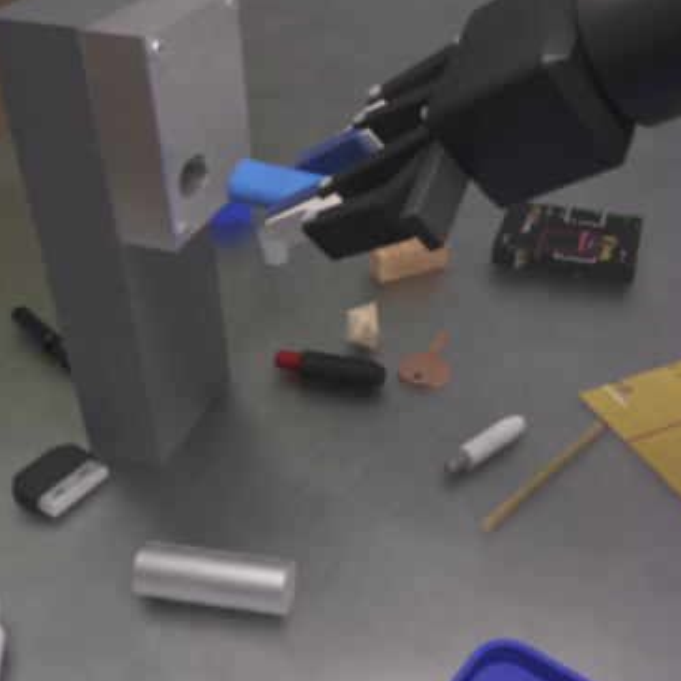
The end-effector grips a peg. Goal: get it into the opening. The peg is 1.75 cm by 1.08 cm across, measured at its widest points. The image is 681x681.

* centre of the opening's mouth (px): [194, 176]
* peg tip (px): [235, 180]
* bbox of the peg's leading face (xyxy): [226, 161, 244, 198]
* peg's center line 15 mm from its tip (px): [275, 188]
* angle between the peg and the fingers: 41°
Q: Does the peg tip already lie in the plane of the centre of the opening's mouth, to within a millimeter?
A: no
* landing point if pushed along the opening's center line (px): [194, 173]
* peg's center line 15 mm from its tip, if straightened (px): [274, 186]
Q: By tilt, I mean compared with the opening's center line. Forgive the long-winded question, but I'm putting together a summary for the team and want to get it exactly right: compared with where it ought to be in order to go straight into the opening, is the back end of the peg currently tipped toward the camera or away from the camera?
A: Away
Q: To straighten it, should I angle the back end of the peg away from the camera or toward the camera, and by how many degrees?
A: Toward the camera, 5 degrees
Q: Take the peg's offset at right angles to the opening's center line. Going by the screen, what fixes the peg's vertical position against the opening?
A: Bring it lower
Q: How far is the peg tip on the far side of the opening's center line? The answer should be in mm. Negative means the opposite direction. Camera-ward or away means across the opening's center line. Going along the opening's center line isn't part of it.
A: 0
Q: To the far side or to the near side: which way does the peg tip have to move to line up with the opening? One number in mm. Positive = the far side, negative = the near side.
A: 0
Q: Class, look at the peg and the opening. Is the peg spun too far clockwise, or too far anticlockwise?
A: anticlockwise
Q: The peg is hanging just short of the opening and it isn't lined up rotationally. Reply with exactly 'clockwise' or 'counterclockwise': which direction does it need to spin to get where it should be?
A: clockwise
